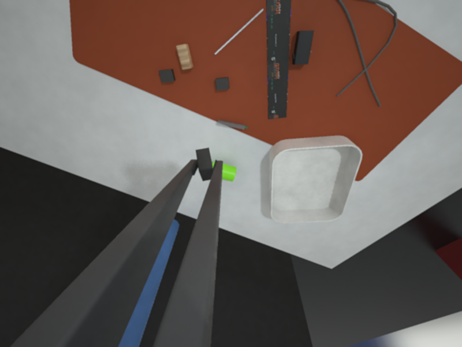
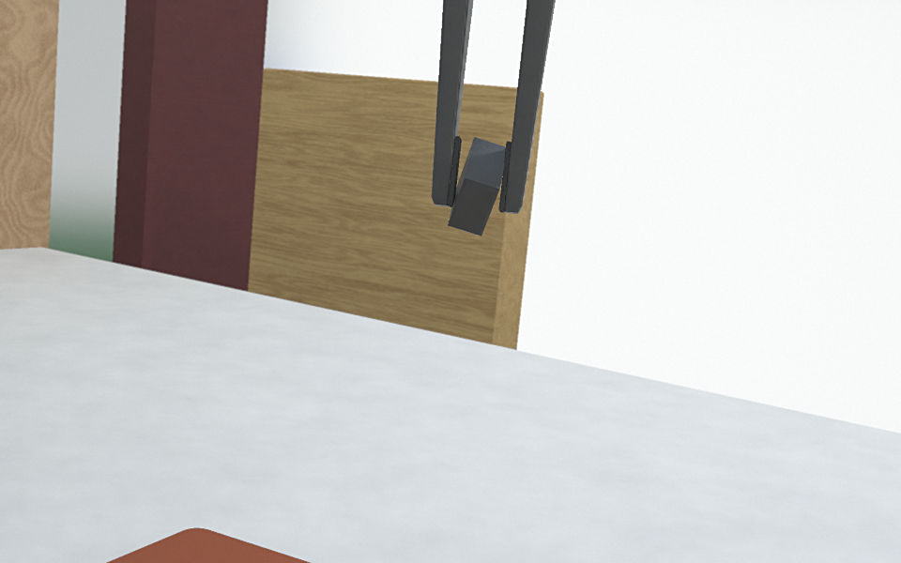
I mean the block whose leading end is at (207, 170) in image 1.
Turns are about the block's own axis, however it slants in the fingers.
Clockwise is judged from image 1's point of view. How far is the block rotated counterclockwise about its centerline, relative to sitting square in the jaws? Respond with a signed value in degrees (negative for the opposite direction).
14
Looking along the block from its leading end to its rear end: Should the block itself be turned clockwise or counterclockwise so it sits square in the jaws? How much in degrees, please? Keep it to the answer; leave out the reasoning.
counterclockwise, 14°
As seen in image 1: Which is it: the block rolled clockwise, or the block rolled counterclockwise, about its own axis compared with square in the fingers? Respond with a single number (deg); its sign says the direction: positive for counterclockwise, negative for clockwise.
14
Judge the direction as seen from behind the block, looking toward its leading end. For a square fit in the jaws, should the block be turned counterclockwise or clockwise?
clockwise
